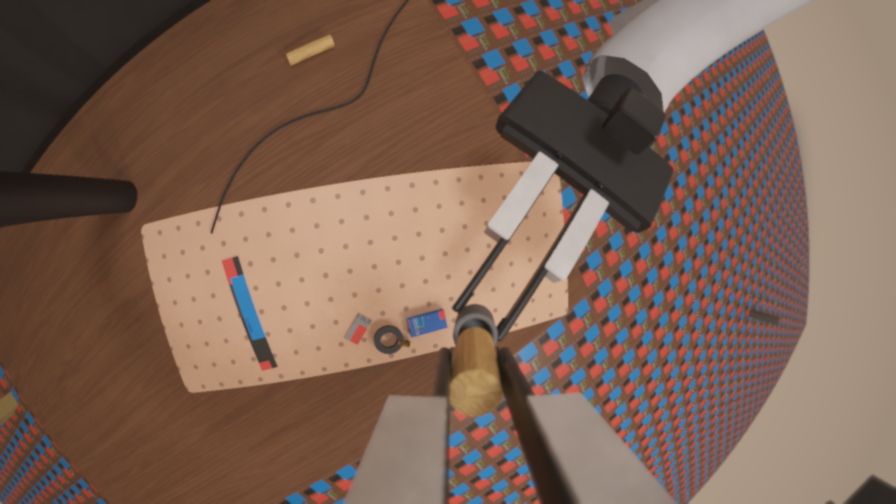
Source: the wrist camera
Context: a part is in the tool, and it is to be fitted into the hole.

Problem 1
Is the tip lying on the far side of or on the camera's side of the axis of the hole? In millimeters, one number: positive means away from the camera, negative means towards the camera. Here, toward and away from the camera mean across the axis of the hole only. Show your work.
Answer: Tip at (475, 344), hole at (475, 335)
Gap along the axis ≈ 9.7 mm
Pushed straight in, it lands at (475, 339)
Its miss has a component of 3.8 px away from the camera
Scale that way ≈ 1.8 px/mm
Offset = 3.8 / 1.8 = 2.1 mm
Answer: +2.1

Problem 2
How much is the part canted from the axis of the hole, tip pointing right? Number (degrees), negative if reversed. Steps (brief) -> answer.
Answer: Tip at (475, 344)
50 mm back along its center line: (475, 382)
If it were straight, that would be at (475, 382)
The difference has a component of 0.2 px left
At about 2.74 px/mm, that's 0.2 / 2.74 = 0.1 mm
Its back end leans asin(0.1 / 50) = 0° that way
Answer: 0

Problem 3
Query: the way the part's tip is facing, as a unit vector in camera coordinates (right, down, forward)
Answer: [0.07, -0.02, 1.00]
